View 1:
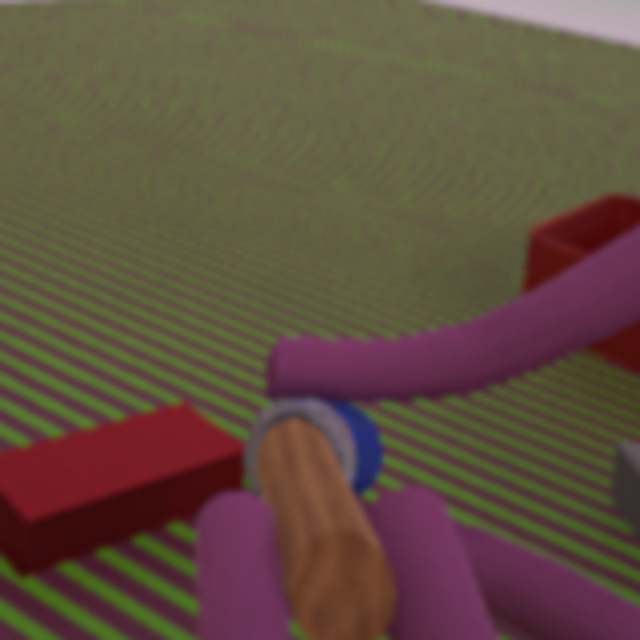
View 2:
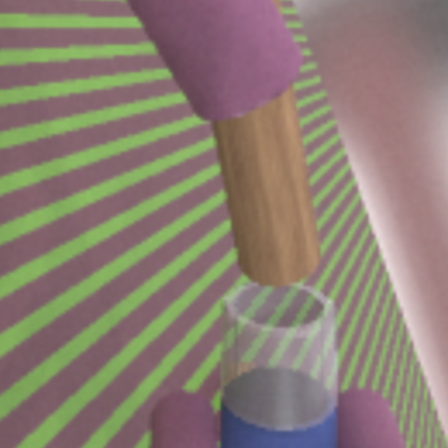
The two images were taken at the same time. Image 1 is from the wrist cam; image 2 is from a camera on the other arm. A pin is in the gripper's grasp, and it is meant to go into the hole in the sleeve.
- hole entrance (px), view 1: (293, 457)
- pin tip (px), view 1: (294, 462)
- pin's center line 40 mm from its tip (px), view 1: (341, 591)
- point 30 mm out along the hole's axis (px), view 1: (236, 467)
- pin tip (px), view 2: (279, 254)
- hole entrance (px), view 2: (279, 304)
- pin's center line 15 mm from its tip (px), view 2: (258, 140)
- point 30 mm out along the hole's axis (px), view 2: (282, 37)
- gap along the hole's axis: 6.2 mm
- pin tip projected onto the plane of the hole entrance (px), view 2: (278, 310)
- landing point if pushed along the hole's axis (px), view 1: (304, 460)
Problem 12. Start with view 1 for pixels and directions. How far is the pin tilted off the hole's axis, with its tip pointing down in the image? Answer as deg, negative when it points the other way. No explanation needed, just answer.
-12
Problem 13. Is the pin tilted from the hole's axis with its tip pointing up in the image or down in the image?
up
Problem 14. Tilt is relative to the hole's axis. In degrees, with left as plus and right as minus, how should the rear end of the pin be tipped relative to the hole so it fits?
+17°
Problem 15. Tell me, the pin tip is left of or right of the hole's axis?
right
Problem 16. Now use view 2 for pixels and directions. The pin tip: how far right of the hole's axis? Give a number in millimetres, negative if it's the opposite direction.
-0.1
